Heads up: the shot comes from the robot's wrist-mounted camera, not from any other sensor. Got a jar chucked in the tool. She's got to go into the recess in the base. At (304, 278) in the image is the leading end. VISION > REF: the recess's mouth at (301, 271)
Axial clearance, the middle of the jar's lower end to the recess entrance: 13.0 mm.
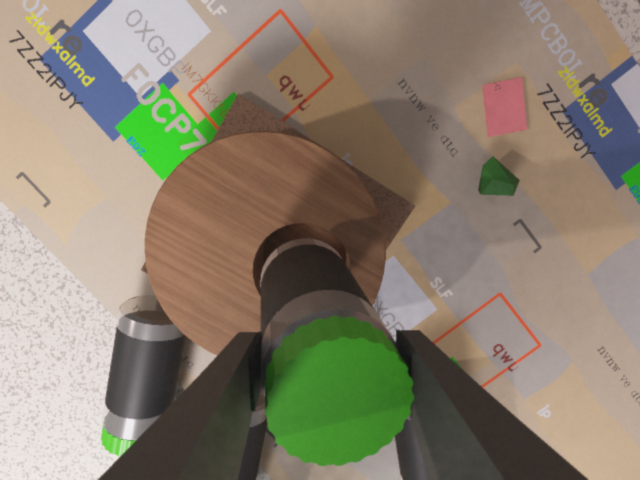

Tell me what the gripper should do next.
Tilt the jar's back end 9° left and 4° to the near side, pivoting on its leading end. Then guide it straight in.
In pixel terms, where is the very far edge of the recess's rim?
(294, 317)
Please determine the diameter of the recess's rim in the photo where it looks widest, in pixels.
98 px
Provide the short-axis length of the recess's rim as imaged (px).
95 px
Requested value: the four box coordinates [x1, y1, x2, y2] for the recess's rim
[253, 223, 350, 318]
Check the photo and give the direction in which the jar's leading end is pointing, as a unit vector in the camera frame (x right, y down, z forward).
[-0.15, -0.27, 0.95]
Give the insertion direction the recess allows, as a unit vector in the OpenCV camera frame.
[0.00, -0.18, 0.98]
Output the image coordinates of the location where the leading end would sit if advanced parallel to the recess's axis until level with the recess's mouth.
(305, 271)
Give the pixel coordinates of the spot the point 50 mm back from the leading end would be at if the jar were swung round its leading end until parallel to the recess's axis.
(298, 316)
